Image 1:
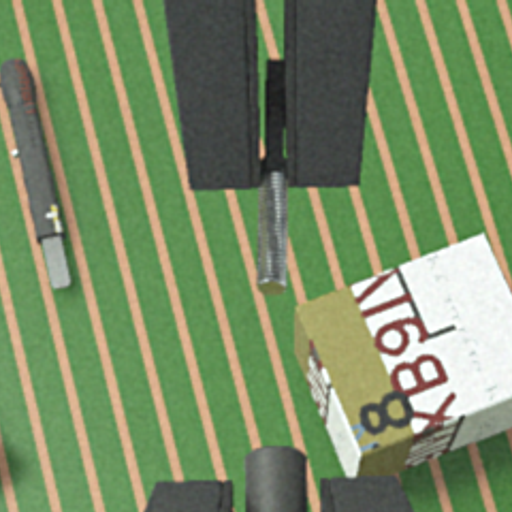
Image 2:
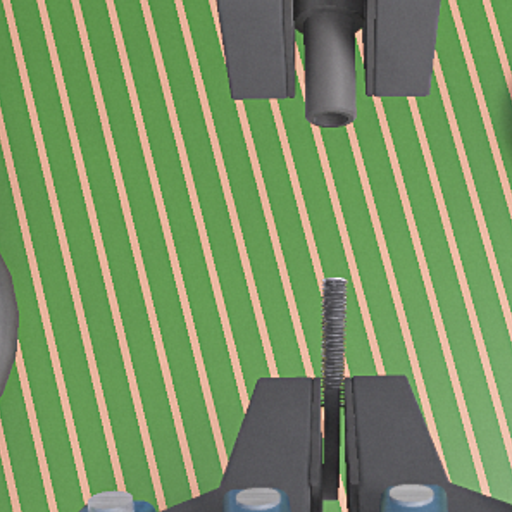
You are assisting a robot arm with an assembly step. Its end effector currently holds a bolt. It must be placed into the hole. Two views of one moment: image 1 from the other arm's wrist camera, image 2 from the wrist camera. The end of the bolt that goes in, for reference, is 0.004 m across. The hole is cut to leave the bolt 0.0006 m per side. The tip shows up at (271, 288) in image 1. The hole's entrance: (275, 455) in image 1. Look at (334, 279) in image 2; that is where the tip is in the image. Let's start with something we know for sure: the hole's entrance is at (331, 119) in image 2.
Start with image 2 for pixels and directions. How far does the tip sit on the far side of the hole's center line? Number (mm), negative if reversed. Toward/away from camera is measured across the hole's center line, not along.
+2.0
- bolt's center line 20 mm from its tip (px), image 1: (274, 155)

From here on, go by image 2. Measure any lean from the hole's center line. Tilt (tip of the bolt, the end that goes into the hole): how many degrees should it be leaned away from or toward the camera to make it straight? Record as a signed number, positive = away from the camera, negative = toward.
3°

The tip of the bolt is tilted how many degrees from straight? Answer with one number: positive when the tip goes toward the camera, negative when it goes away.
+3°
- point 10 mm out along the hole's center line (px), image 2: (332, 186)
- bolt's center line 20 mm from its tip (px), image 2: (332, 413)
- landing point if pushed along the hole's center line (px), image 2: (331, 124)
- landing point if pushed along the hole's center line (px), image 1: (275, 461)
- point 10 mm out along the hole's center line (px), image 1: (273, 379)
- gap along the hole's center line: 23.5 mm
